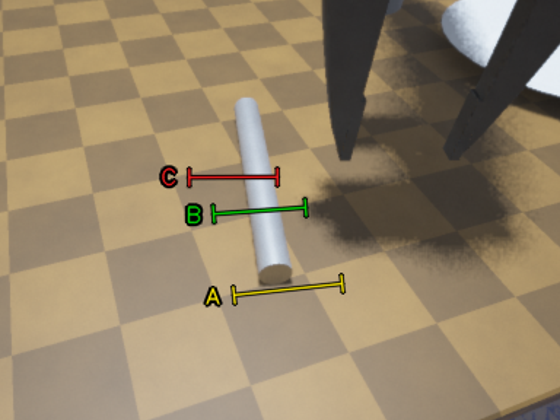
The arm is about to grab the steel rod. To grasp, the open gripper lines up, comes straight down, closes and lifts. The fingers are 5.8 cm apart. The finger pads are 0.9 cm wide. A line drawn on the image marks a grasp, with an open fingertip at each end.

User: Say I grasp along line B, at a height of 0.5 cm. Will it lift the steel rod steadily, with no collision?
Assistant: Yes
